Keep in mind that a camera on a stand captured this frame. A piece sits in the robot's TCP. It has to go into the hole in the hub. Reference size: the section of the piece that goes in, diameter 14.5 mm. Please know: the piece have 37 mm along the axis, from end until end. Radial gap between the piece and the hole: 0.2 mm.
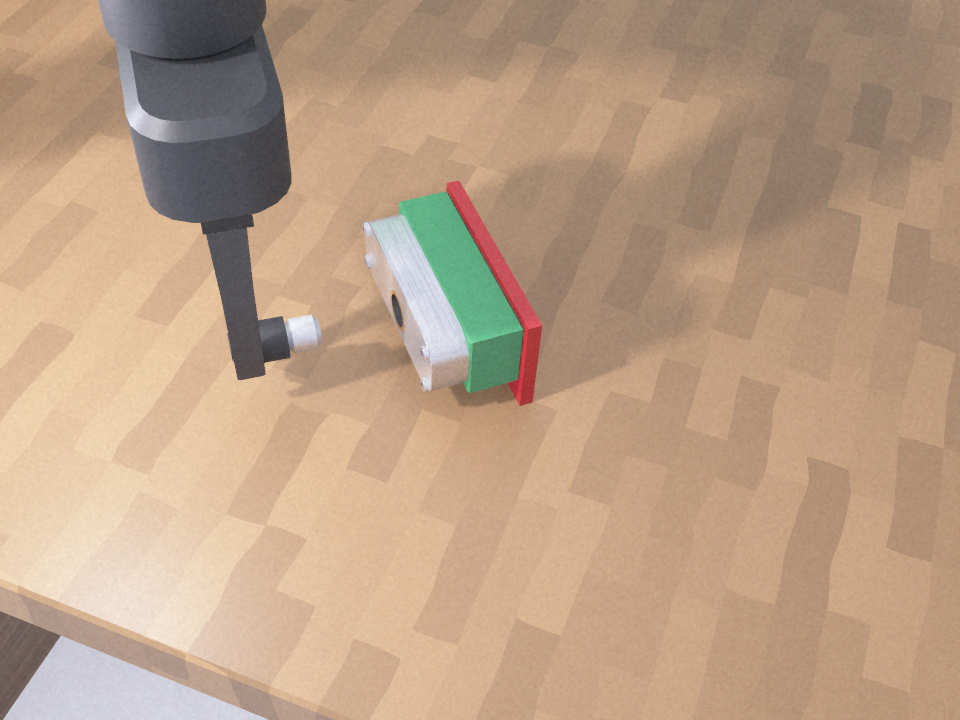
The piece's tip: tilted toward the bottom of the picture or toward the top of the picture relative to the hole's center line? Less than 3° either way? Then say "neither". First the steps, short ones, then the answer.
Tip at [319, 330]
30 mm back along its center line: [247, 344]
If it were straight, that would be at [248, 348]
The difference has a component of 4.8 px toward the top of the picture
At about 2.44 px/mm, that's 4.8 / 2.44 = 2.0 mm
Its rear end leans asin(2.0 / 30) = 4° that way, so its tip points toward the bottom of the picture
Final answer: Down

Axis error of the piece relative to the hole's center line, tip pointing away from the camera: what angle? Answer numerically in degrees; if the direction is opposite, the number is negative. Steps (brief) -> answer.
If it were straight, the piece would be seen about 82° from end-on
It's seen about 85° from end-on
Its rear end leans 85 - 82 = 3° further from the camera, so its tip points nearer to the camera
Final answer: -3

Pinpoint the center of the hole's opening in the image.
[397, 310]

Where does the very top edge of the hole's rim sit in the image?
[392, 293]

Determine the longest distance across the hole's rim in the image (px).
35

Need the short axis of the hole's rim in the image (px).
7

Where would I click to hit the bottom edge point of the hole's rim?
[401, 327]

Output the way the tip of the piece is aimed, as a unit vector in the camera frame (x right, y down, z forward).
[0.96, -0.19, 0.22]

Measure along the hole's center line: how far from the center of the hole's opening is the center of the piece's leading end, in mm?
34.9 mm

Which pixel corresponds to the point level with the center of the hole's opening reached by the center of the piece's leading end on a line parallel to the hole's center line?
[398, 310]

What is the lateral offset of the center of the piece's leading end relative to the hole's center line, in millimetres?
3.3
